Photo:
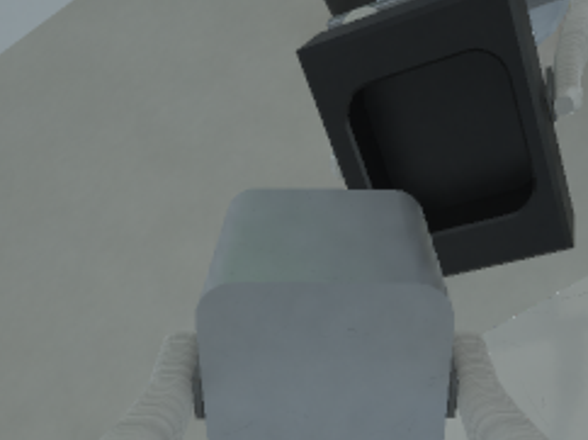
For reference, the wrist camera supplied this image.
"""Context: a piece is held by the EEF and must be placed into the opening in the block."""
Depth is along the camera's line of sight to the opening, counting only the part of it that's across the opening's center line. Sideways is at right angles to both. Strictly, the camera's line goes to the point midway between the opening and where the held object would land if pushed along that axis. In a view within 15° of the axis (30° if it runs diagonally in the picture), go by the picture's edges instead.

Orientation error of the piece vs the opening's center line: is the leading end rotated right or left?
Left
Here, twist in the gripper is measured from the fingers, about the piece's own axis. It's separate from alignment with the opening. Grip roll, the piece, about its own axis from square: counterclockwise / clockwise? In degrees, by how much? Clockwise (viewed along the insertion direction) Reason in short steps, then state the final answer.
Across its leading end, its midline runs from [231, 281] to [419, 282]
Square in the fingers, that would run from [231, 281] to [419, 282]
So it's rolled about 0°
So: 0 deg
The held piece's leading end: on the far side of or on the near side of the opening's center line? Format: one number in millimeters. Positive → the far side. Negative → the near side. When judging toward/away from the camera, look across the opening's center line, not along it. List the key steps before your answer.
Leading end at [326, 281], opening at [440, 152]
Gap along the axis ≈ 67.0 mm
Pushed straight in, it lands at [388, 171]
Its miss has a component of 41.3 px to the far side
Scale that way ≈ 3.53 px/mm
Offset = 41.3 / 3.53 = 11.7 mm
So: 11.7
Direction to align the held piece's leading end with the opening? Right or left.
Right
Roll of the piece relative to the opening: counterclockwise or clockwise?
Clockwise
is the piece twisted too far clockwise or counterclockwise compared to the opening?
clockwise
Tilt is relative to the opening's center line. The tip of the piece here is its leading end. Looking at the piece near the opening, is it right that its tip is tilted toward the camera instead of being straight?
No
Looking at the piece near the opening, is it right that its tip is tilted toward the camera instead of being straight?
No
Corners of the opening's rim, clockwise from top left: [337, 95], [498, 43], [539, 207], [391, 244]
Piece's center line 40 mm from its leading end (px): [326, 377]
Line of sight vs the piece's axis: 23 deg
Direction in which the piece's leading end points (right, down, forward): [-0.06, -0.53, 0.84]
